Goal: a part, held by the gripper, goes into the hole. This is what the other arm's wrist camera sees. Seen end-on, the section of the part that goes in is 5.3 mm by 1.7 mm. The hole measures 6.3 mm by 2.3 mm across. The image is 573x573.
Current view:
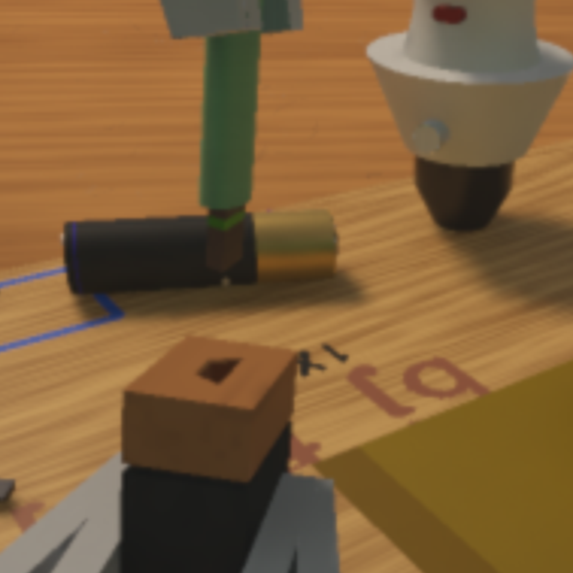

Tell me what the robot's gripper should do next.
It's lined up and straight, so guide it straight in.
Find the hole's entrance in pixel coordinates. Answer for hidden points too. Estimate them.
[217, 368]
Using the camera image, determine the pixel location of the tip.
[222, 263]
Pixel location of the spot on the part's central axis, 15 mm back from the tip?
[232, 73]
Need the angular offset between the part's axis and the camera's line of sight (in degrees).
75.4°
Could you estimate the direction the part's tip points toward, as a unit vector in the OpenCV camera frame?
[-0.12, 0.95, 0.30]
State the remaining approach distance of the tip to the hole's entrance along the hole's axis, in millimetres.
9 mm
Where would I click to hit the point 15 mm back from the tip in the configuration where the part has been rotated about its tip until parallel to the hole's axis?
[232, 73]
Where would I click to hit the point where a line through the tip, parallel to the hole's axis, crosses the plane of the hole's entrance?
[217, 368]
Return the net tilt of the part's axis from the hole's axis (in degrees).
0.0°
